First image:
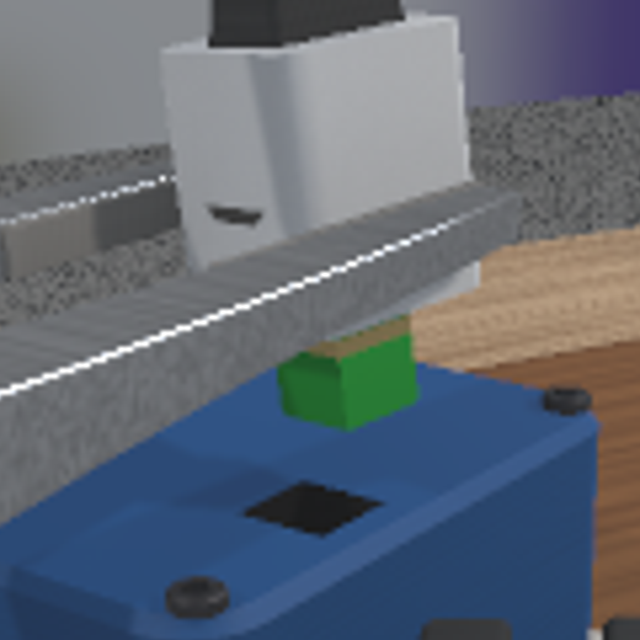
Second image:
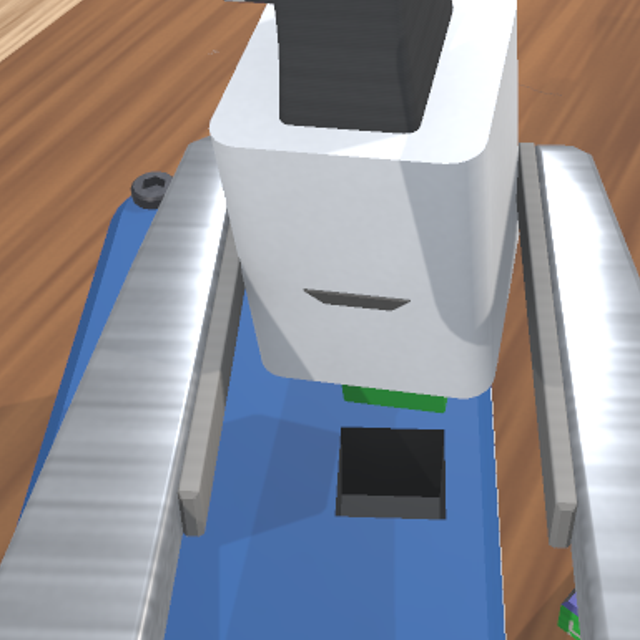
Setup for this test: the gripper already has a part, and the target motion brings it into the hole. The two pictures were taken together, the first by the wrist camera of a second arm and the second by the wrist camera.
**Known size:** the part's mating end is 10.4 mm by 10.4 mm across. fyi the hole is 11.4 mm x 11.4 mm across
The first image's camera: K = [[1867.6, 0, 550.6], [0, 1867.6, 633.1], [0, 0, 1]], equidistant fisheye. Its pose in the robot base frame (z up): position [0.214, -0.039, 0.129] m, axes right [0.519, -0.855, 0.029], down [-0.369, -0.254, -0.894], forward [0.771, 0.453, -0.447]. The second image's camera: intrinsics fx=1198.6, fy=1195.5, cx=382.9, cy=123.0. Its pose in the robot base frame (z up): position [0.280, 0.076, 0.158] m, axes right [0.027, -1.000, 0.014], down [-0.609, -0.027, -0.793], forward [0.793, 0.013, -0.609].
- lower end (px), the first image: (350, 409)
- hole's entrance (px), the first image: (311, 508)
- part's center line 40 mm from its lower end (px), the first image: (308, 38)
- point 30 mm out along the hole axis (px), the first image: (306, 235)
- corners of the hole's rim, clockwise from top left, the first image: (237, 513), (303, 480), (385, 502), (321, 537)
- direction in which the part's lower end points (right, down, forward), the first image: [0.07, 0.90, 0.44]
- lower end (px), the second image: (404, 368)
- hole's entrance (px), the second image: (391, 471)
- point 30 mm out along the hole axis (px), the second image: (397, 268)
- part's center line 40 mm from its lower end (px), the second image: (371, 66)
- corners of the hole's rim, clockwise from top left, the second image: (340, 426), (444, 429), (446, 519), (334, 516)
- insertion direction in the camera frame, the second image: [-0.01, 0.79, 0.61]
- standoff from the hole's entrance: 10 mm
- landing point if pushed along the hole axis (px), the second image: (401, 427)
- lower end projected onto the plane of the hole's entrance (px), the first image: (351, 493)
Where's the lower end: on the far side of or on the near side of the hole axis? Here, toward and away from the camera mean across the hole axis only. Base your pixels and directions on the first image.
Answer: far side
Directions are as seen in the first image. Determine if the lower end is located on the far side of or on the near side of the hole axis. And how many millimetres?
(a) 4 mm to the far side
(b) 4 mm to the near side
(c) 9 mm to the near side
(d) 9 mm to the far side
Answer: a
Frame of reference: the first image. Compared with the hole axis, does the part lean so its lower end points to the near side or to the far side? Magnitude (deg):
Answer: near side, 1°
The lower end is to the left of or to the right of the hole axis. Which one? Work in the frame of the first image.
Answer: right
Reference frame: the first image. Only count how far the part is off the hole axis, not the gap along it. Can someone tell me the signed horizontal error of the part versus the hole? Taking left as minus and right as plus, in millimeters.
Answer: +4 mm
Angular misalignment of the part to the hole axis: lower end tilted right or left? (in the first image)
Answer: right
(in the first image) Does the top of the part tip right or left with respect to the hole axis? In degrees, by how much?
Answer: left, 6°
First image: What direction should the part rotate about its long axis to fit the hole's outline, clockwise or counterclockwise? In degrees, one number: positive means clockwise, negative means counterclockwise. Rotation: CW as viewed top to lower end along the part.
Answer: -10
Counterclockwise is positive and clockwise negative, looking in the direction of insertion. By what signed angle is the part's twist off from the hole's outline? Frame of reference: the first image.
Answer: -10°
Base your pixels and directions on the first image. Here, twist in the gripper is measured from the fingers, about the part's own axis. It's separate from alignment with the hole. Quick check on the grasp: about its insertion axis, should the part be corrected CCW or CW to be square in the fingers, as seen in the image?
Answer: CCW
